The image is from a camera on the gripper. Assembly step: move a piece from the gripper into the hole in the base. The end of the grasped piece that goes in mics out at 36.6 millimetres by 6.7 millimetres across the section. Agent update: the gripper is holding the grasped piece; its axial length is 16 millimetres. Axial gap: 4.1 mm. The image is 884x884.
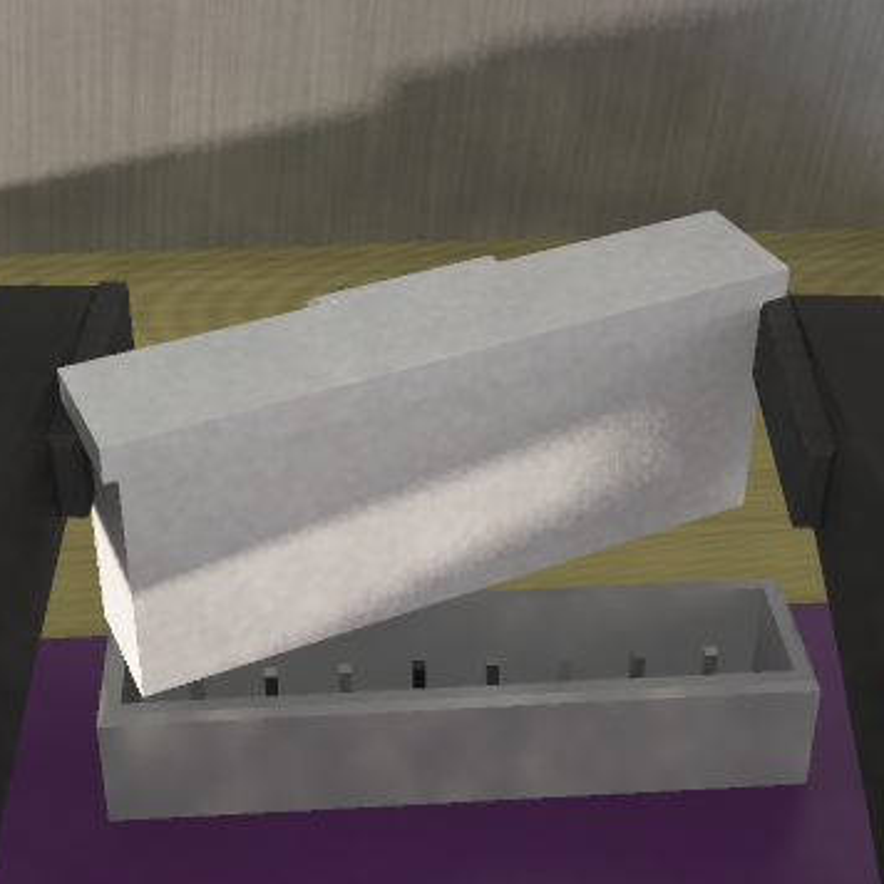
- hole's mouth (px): (456, 643)
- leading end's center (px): (438, 561)
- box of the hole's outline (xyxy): [120, 587, 794, 703]
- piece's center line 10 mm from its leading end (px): (440, 417)
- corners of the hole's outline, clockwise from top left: (130, 616), (763, 587), (794, 670), (120, 703)
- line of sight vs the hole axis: 48°
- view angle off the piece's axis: 49°
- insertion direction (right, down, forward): [0.00, 0.86, 0.51]
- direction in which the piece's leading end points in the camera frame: [-0.01, 0.85, 0.53]
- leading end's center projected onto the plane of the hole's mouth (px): (437, 617)
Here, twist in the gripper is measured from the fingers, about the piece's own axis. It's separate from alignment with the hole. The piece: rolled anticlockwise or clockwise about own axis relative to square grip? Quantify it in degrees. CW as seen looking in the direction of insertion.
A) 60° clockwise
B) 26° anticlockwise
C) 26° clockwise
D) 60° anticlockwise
B
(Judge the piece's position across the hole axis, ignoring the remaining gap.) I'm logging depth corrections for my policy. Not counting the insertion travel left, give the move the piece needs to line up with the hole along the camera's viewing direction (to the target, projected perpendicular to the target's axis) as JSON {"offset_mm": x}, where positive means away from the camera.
{"offset_mm": -2.2}
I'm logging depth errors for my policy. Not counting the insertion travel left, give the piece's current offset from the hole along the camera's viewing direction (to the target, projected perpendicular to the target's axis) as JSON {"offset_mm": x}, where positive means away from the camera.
{"offset_mm": 2.2}
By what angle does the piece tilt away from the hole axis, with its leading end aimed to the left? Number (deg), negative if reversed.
0
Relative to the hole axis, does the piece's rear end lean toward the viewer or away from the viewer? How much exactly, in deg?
1° toward
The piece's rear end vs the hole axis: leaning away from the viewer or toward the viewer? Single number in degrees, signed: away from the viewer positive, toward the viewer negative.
-1
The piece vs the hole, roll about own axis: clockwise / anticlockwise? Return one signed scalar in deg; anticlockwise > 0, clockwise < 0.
+21
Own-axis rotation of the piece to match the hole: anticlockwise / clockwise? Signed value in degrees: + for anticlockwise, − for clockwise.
-21
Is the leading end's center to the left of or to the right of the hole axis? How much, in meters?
0.0011 m left
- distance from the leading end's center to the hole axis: 0.0024 m
